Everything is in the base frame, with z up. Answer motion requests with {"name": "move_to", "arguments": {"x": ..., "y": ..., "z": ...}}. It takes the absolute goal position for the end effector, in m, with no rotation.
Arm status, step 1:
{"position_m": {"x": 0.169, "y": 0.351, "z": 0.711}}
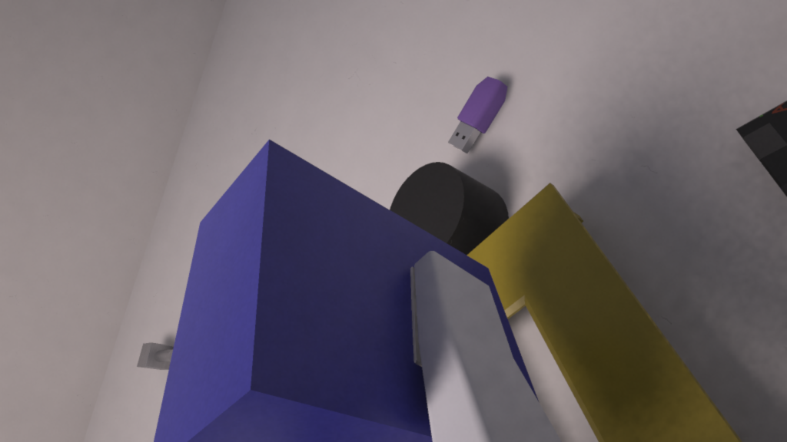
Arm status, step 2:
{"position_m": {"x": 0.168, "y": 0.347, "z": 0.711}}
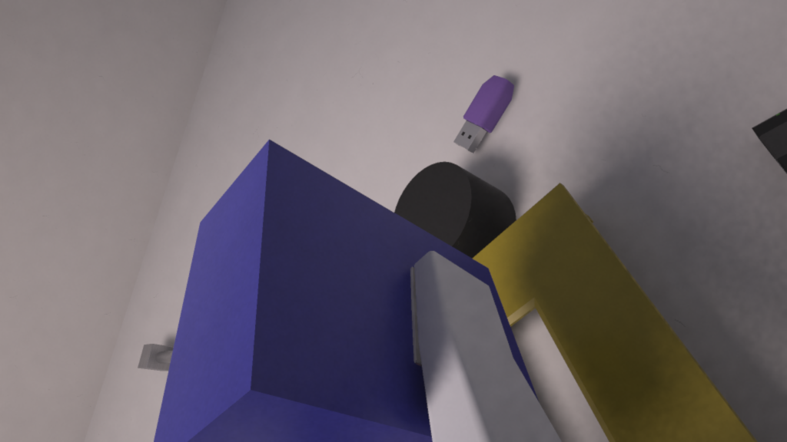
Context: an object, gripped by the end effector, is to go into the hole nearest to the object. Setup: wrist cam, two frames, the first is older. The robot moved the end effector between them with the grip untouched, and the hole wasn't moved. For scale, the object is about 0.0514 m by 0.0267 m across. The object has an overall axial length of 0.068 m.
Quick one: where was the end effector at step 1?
{"x": 0.169, "y": 0.351, "z": 0.711}
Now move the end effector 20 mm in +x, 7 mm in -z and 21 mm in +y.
{"name": "move_to", "arguments": {"x": 0.188, "y": 0.368, "z": 0.704}}
